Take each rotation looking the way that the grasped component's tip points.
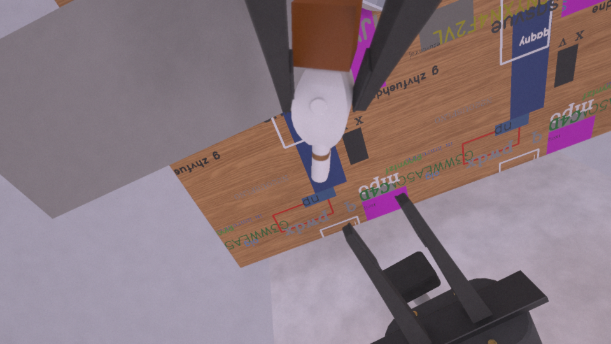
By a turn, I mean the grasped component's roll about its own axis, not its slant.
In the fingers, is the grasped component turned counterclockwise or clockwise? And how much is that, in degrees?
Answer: clockwise, 15 deg
